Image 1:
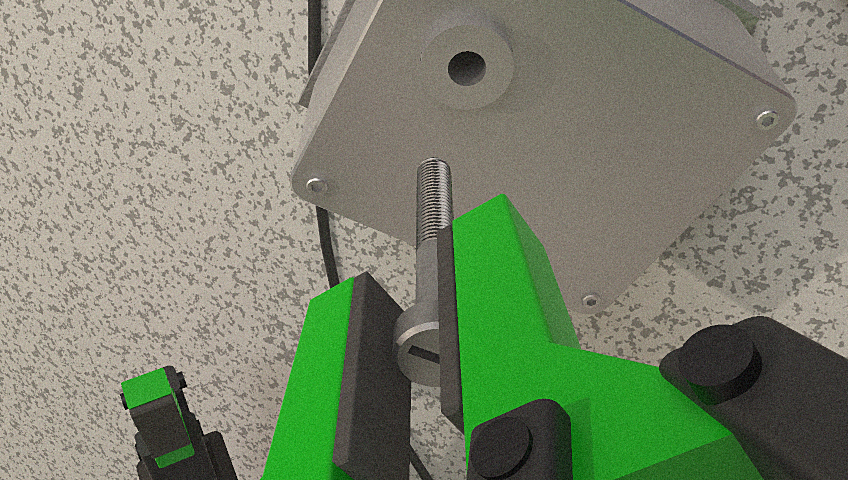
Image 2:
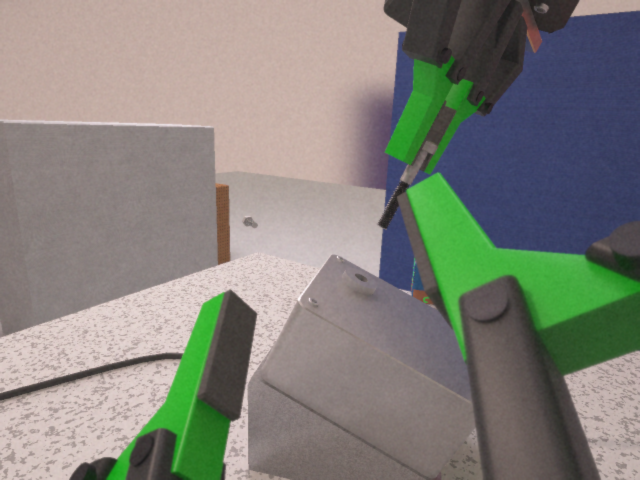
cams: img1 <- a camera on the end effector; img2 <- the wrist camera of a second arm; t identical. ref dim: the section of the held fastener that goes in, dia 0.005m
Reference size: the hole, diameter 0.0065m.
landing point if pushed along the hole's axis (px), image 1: (435, 83)
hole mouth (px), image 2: (361, 277)
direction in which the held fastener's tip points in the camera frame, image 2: [-0.43, 0.87, 0.25]

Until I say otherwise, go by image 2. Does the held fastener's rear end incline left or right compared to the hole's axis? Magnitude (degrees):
left, 1 deg

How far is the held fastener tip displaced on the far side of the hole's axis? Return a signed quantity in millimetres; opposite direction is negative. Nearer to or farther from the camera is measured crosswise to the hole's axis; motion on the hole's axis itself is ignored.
-5.1

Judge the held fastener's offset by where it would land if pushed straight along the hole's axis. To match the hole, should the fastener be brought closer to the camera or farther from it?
Farther
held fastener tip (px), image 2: (381, 226)
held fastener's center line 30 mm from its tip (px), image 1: (436, 307)
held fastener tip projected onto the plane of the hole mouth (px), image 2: (352, 277)
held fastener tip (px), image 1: (433, 171)
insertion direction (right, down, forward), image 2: [-0.43, 0.84, 0.33]

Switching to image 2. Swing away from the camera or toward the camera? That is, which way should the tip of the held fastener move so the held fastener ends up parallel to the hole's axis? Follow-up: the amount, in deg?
away, 5 deg

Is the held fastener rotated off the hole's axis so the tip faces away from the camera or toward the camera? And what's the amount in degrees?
toward, 5 deg
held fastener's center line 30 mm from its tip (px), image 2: (417, 159)
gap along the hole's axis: 25.8 mm
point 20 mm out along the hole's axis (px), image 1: (470, 133)

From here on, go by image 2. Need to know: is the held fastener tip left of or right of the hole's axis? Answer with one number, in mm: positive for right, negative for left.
-3.2
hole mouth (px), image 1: (467, 68)
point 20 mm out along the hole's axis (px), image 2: (383, 239)
